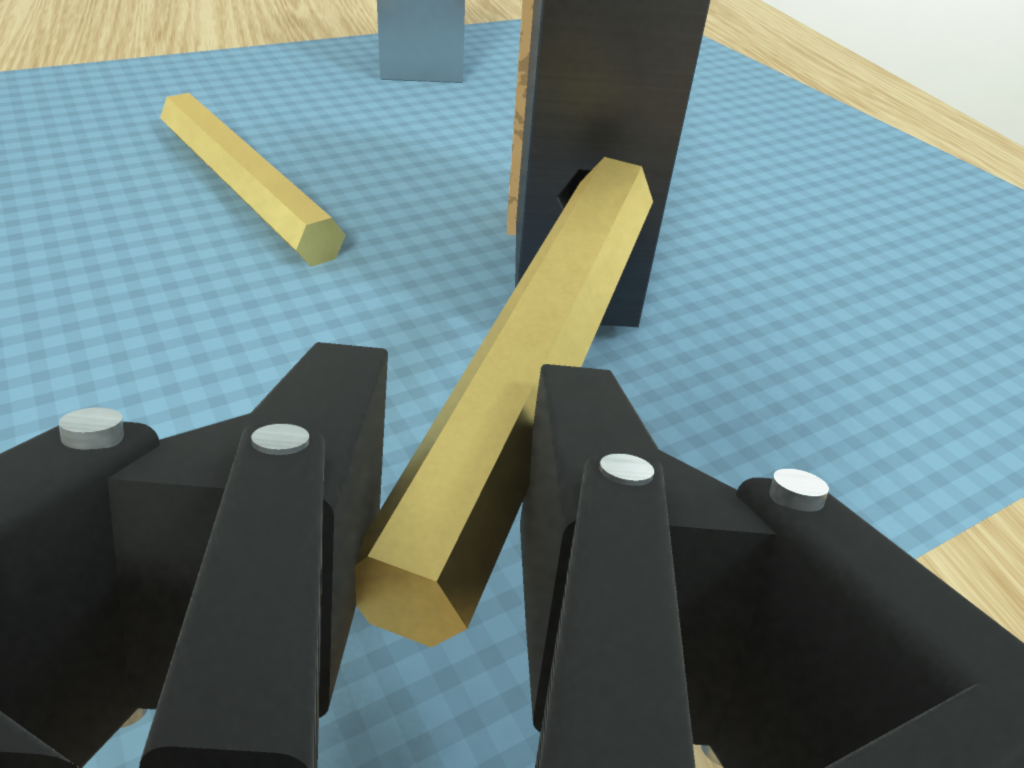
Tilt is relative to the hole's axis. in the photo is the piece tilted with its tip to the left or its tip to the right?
right
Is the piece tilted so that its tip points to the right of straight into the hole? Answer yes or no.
yes
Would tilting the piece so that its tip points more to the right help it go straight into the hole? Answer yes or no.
no
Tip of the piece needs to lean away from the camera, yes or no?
No
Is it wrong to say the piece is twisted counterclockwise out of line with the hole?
Yes
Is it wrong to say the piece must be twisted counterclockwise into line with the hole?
No
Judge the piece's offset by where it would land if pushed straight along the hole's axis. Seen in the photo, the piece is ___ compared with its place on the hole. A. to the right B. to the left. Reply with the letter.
A
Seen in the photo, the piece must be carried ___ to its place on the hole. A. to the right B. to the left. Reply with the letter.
B
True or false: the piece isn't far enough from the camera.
True
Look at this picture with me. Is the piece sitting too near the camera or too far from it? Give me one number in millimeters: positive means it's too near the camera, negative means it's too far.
+7.9 mm
